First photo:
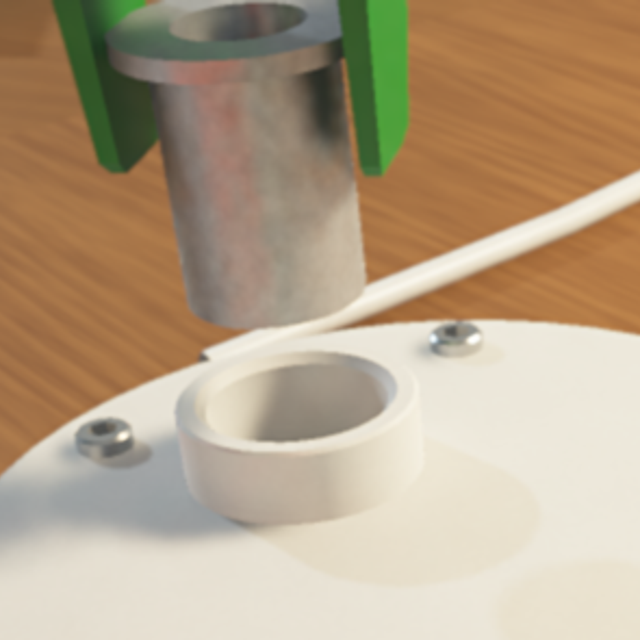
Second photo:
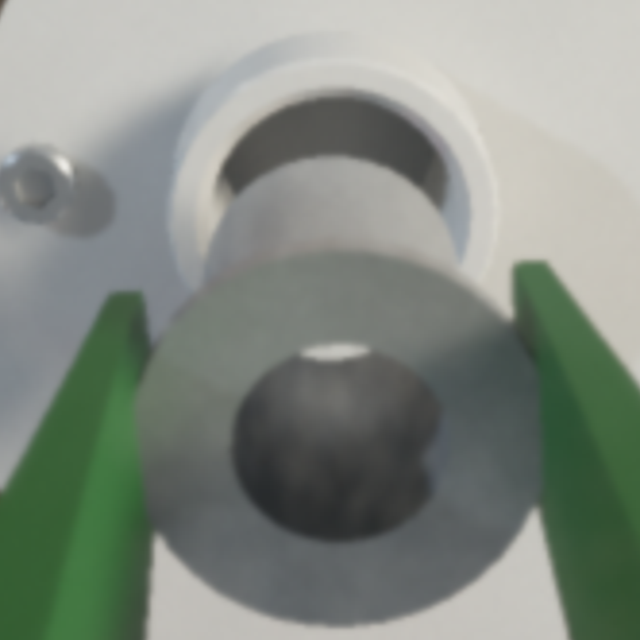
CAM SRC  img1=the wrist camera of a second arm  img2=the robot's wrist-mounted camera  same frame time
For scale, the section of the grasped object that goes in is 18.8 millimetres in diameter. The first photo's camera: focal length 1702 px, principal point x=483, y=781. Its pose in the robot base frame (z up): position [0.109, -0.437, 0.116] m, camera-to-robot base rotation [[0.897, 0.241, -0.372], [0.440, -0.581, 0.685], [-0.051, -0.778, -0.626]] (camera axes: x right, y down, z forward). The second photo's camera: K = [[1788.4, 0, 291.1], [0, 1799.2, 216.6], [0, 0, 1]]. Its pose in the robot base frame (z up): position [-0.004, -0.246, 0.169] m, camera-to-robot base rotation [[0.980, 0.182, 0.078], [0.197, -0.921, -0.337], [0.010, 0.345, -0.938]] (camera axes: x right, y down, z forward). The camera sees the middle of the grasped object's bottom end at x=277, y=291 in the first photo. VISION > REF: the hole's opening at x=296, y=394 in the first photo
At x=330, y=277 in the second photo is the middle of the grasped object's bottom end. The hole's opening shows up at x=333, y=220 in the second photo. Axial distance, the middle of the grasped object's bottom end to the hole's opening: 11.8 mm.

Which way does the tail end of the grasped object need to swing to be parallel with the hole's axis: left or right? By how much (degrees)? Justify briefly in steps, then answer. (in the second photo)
Leading end at x=330, y=277
20 mm back along its center line: x=337, y=396
If it were straight, that would be at x=340, y=395
The difference has a component of 3.1 px left
At about 15.63 px/mm, that's 3.1 / 15.63 = 0.2 mm
Its tail end leans asin(0.2 / 20) = 1° that way, so its leading end points right
Answer: 1° right
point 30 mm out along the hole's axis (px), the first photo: x=259, y=114
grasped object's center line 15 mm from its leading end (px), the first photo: x=256, y=147
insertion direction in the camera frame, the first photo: [0.05, 0.78, 0.63]
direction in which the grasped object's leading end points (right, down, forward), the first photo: [0.06, 0.78, 0.62]
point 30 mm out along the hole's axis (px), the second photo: x=348, y=382
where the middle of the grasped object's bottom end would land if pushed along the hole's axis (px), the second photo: x=326, y=222
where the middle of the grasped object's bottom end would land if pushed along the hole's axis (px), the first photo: x=290, y=394
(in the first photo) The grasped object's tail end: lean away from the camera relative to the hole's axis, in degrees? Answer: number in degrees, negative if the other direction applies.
0
